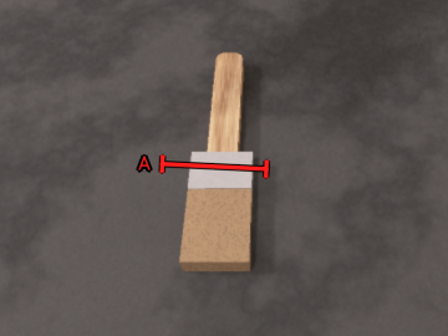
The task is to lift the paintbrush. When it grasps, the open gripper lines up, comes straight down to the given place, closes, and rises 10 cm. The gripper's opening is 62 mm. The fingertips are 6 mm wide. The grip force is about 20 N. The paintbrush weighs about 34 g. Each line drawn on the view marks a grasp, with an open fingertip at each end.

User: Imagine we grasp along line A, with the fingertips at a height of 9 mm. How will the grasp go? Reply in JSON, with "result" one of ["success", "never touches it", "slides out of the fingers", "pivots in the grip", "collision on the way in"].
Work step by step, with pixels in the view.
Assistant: Open fingertips: [162, 163] and [266, 169]
Way in: clear.
The fingers overlap it by 4 mm from their tips.
Width at the pads: 36 mm
Once gripped, the pads press on it head-on.
Weight: about 34 g
Center of mass: [222, 161], 6 mm horizontally from the middle of where it's gripped
The pads can hold that.
Answer: {"result": "success"}
